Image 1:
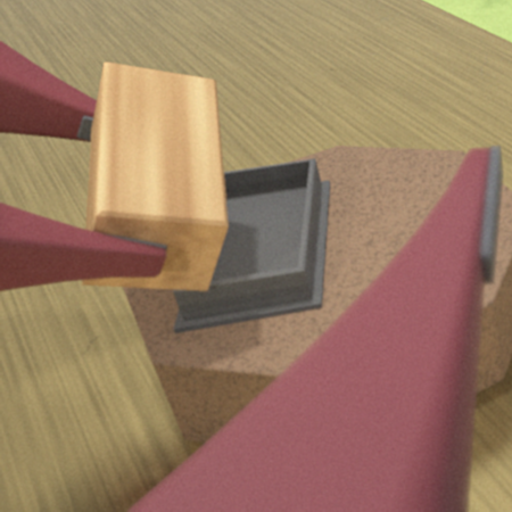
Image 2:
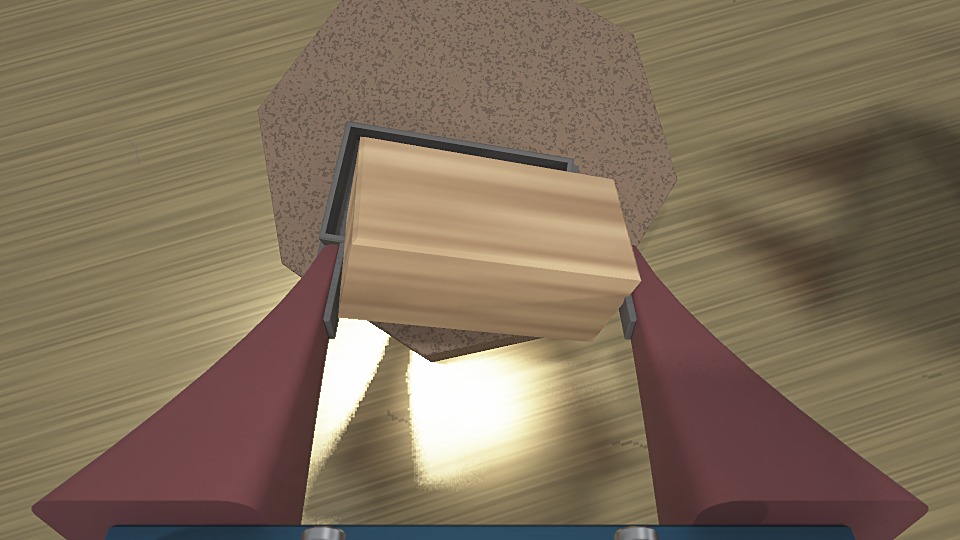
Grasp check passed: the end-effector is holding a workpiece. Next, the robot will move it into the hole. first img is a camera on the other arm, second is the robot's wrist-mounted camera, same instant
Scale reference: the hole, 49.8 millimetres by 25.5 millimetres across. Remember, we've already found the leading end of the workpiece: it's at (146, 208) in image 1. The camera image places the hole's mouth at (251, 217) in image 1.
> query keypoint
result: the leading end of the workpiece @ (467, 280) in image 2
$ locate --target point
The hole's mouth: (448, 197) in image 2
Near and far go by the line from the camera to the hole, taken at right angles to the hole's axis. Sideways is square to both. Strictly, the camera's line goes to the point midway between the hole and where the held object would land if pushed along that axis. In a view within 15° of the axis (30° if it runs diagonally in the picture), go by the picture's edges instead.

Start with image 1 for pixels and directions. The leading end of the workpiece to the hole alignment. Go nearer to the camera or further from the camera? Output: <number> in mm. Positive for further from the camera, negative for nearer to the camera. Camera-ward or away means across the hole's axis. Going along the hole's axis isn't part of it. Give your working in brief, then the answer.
Image 1: bottom at (146, 208), hole at (251, 217)
Image 2: bottom at (467, 280), hole at (448, 197)
Let g be the gap along the axis, d the offset away from image 1's camera, and s the offset to the right in image 1
s ≈ -21.3 mm
In image 1 it looks 8.3 mm out along the axis: 0.87 g + 0.5 d + 0.03 s = 8.3
In image 2 it looks 1.2 mm across the axis (right is positive): -1.0 d + 0.04 s = 1.2
Solving: g = 11.5 mm, d = -2.1 mm
Answer: 2.1
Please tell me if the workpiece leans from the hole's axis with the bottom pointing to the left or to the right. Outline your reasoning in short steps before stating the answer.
Bottom at (146, 208)
20 mm back along its center line: (162, 144)
If it were straight, that would be at (117, 131)
The difference has a component of 39.1 px to the right
At about 5.08 px/mm, that's 39.1 / 5.08 = 7.7 mm
Its upper end leans asin(7.7 / 20) = 23° that way, so its bottom points to the left
Answer: left
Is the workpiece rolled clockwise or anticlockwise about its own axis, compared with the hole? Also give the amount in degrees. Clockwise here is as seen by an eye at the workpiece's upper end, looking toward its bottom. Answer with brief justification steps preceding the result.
Across its bottom, its midline runs from (90, 204) to (198, 213)
Matched to the hole, that would run from (91, 197) to (198, 219)
So it's rolled about 10° anticlockwise
Answer: anticlockwise, 10°
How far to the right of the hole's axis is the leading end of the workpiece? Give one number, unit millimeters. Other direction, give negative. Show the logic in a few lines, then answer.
Bottom at (146, 208), hole at (251, 217)
Gap along the axis ≈ 11.3 mm
Pushed straight in, it lands at (161, 249)
Its miss has a component of 95.8 px to the left
Scale that way ≈ 4.5 px/mm
Offset = 95.8 / 4.5 = 21.3 mm
Answer: -21.3
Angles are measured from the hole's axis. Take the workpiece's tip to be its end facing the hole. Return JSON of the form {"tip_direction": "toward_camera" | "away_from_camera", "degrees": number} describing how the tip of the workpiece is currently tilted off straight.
{"tip_direction": "away_from_camera", "degrees": 20}
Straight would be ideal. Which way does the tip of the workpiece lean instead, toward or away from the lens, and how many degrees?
Away from the lens, 20°
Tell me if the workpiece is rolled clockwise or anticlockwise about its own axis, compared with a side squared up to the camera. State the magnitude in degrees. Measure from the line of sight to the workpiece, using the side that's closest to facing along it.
anticlockwise, 9°
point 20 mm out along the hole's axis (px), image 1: (230, 146)
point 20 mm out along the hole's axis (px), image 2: (442, 163)
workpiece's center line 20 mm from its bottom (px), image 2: (497, 212)
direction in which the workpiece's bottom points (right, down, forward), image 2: [-0.27, 0.59, 0.76]
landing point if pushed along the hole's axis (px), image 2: (468, 290)
